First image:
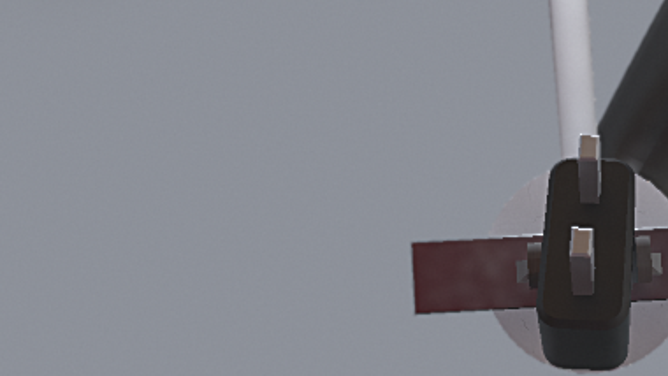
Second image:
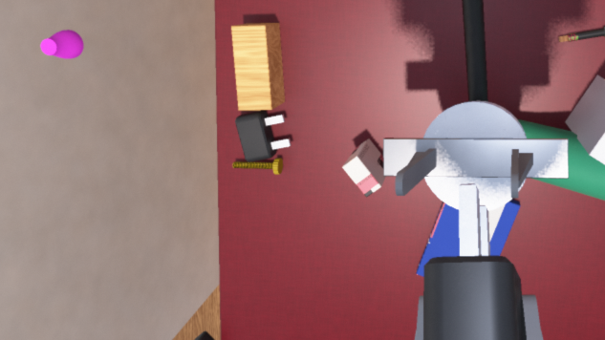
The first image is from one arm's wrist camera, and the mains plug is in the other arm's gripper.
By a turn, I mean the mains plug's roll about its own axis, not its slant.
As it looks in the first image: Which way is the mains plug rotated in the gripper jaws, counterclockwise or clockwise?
clockwise
